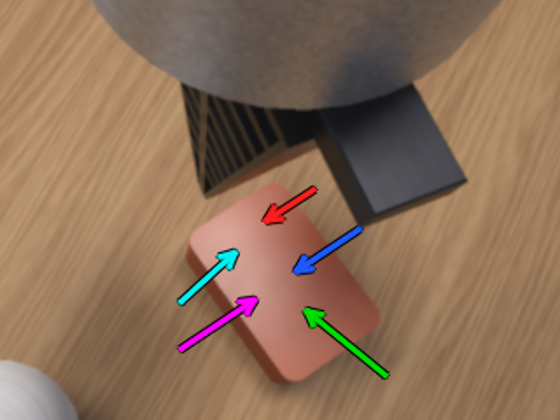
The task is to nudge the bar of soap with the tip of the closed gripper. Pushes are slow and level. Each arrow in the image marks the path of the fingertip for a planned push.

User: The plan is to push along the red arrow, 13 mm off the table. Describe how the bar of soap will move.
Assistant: It slides, and turns counterclockwise by about 15° (seen from above).
